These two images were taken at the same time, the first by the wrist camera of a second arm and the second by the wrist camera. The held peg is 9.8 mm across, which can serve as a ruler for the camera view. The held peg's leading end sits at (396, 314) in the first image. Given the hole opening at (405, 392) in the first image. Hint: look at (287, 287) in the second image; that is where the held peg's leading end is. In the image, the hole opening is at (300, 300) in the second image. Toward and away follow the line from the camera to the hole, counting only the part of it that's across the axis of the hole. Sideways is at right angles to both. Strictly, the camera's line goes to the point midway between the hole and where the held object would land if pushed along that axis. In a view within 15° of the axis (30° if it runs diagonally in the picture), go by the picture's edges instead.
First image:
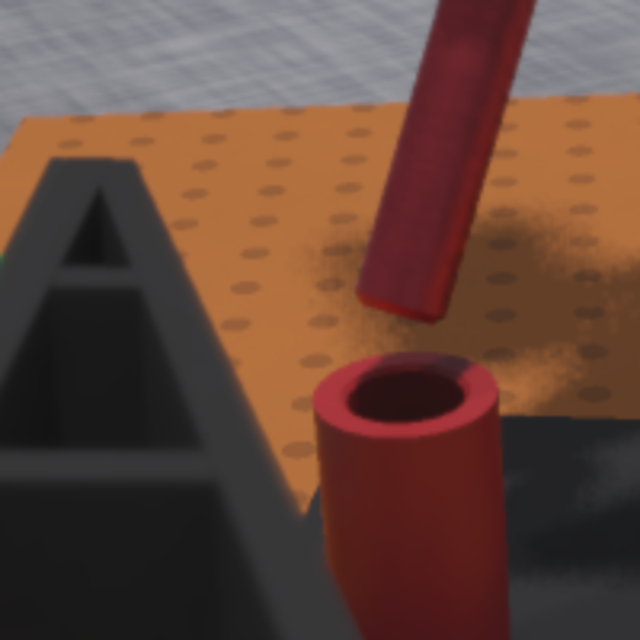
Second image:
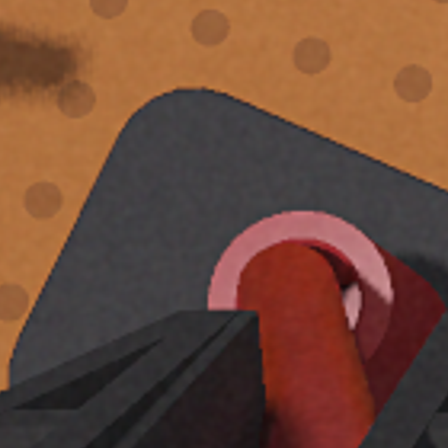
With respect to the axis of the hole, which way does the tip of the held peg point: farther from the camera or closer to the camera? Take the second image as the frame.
farther
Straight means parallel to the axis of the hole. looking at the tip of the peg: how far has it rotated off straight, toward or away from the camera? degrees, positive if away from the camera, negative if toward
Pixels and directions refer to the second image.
+29°
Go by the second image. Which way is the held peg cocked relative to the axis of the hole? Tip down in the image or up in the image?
up
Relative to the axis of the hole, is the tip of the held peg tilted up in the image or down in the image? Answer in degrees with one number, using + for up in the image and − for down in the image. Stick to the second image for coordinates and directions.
12
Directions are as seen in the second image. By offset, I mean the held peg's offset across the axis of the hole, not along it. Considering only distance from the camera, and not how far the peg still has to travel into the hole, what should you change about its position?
Move it farther from the camera
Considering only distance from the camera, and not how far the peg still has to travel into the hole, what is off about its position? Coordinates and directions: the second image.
It is too close to the camera
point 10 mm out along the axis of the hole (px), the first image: (399, 305)
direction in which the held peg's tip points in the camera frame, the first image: [-0.28, 0.96, -0.03]
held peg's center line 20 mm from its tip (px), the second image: (300, 346)
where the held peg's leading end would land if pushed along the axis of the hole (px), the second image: (309, 299)
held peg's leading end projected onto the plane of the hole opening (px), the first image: (401, 389)
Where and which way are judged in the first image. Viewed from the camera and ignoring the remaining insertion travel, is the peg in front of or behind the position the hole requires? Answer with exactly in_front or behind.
behind
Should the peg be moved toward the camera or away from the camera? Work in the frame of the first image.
toward the camera
